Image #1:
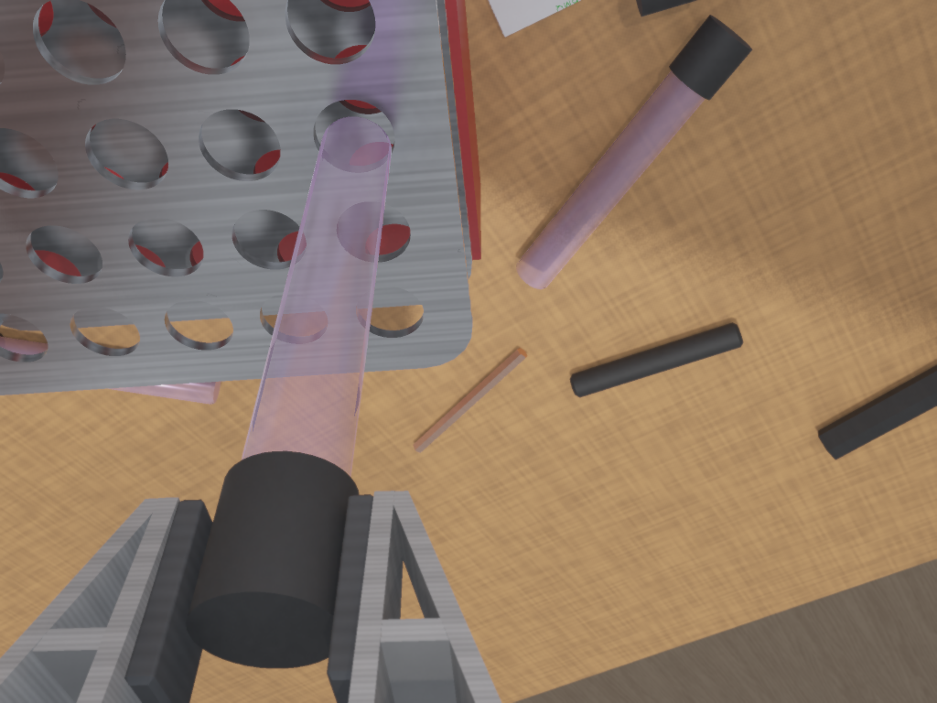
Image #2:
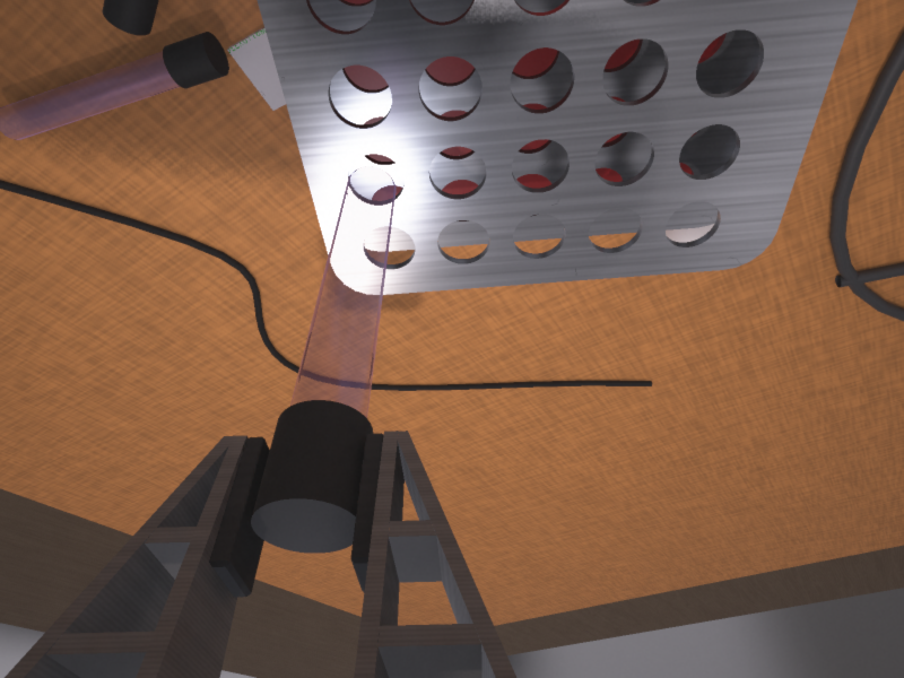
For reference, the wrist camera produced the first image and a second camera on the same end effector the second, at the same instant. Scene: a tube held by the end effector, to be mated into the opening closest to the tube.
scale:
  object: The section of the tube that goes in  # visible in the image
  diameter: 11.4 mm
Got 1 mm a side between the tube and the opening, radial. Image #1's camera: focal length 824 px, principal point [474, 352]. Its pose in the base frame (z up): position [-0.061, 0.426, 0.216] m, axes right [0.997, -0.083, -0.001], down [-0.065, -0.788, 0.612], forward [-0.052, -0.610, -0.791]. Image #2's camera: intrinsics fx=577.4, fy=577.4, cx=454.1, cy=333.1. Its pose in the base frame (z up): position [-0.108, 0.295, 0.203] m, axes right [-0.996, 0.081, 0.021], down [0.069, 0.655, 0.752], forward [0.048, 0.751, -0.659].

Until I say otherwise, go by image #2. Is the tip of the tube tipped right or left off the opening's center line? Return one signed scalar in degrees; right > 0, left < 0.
0
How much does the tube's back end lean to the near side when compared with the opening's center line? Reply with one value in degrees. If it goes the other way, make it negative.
0
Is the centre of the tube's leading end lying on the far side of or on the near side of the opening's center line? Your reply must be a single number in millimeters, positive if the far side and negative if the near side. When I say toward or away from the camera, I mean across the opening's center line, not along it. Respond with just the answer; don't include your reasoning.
0
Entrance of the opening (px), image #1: [354, 137]
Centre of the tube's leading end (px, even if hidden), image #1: [357, 145]
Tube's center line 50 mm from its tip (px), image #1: [317, 357]
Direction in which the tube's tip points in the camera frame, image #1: [-0.01, -0.69, 0.73]
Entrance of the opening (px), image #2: [376, 180]
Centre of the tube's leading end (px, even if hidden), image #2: [371, 186]
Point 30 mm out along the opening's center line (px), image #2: [362, 254]
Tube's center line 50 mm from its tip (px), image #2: [343, 334]
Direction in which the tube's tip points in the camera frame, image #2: [-0.01, -0.69, 0.73]
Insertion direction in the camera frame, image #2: [-0.01, -0.68, 0.73]
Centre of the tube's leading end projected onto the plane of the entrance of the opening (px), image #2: [372, 180]
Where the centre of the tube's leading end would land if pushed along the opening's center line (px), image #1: [358, 137]
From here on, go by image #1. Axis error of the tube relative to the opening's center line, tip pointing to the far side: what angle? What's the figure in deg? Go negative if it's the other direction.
0
